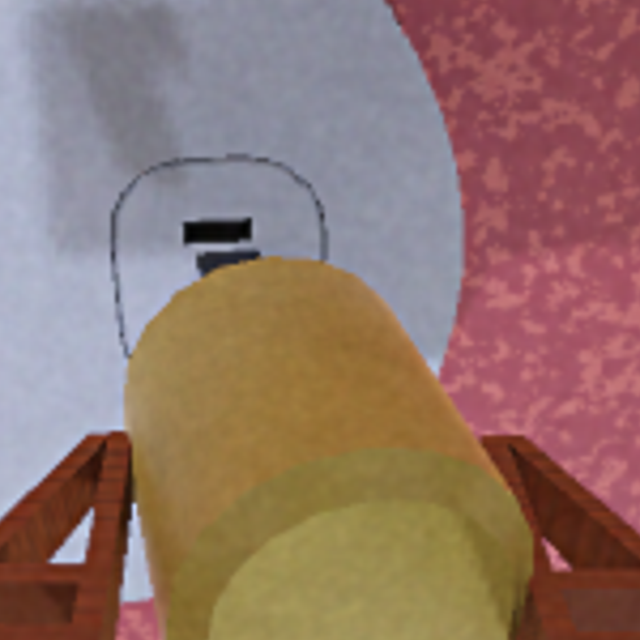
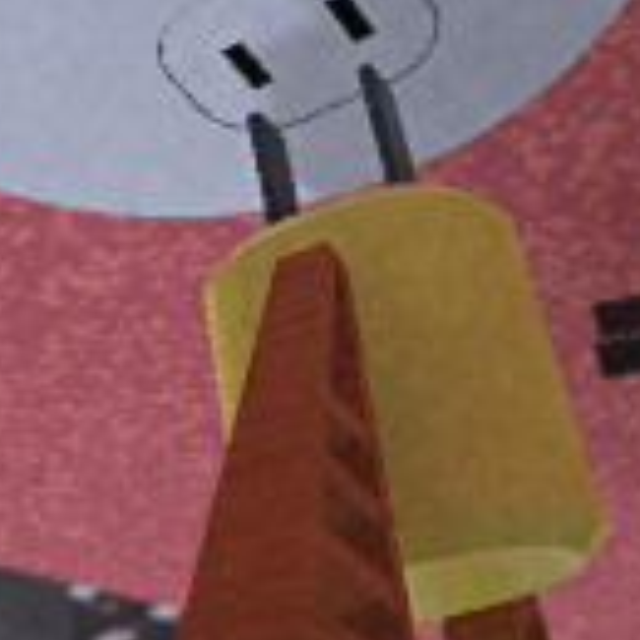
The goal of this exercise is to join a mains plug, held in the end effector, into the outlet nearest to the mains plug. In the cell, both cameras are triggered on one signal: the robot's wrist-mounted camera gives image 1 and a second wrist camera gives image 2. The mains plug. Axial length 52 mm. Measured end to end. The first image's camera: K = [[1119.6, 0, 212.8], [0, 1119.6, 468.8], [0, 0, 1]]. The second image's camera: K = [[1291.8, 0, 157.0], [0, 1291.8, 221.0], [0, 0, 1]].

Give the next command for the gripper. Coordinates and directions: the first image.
Tilt the mains plug's rear end 9° left, pivoting on its tip. Turn it 2° counterclockwise, as seen from its rear end. Move the mains plug 0.6 mm left and 1.1 mm to the far side. Then guide it straight in.

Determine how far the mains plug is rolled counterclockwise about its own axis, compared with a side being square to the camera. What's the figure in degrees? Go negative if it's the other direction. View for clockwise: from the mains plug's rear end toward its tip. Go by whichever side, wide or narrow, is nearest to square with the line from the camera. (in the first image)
-19
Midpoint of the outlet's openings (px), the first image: x=219, y=284
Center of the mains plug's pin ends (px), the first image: x=226, y=312
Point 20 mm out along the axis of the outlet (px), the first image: x=222, y=377
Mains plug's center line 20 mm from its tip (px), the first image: x=265, y=412
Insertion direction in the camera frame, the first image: [-0.01, -0.58, 0.81]
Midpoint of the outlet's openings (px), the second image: x=298, y=42
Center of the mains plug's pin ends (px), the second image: x=318, y=101
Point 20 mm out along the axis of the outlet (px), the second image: x=318, y=184
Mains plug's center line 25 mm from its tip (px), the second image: x=368, y=313
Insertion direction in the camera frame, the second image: [-0.03, -0.79, 0.61]
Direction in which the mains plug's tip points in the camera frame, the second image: [-0.13, -0.86, 0.50]
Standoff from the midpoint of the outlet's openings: 8.8 mm
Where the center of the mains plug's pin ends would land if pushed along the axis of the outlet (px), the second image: x=309, y=41
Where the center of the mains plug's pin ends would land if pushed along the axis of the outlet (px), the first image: x=225, y=275

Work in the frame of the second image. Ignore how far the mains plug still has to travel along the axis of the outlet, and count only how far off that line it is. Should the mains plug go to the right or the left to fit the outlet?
It should go to the left.

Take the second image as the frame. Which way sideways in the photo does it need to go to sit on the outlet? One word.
left
